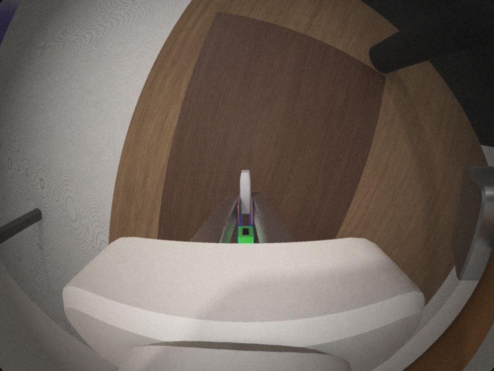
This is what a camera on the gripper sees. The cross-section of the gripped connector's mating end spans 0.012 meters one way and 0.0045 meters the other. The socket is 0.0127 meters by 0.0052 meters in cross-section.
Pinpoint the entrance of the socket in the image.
[245, 231]
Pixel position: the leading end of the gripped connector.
[246, 222]
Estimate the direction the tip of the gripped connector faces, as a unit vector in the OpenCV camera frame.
[0.01, 0.97, 0.25]
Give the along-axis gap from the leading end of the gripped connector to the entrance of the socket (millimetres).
8.1 mm
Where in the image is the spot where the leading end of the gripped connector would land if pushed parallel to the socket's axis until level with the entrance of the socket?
[246, 230]
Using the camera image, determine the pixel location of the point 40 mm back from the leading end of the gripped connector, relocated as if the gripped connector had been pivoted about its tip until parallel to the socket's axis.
[245, 179]
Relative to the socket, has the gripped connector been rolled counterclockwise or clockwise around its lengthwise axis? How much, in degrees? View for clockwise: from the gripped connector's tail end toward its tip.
Hard to tell from this view: somewhere between 21 degrees clockwise and 14 degrees counterclockwise. A closer look or another angle would help.
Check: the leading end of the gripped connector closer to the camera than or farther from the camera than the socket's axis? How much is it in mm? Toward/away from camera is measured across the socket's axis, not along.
Farther, 1.1 mm
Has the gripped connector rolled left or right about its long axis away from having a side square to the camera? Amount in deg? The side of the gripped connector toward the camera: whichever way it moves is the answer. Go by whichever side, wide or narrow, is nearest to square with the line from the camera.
Hard to tell from this view: probably between 12 degrees left and 23 degrees right. I'd look again from closer, or from another side.
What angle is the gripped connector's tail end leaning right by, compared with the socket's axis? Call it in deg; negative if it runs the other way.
0
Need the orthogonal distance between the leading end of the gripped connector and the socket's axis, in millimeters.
1.1 mm
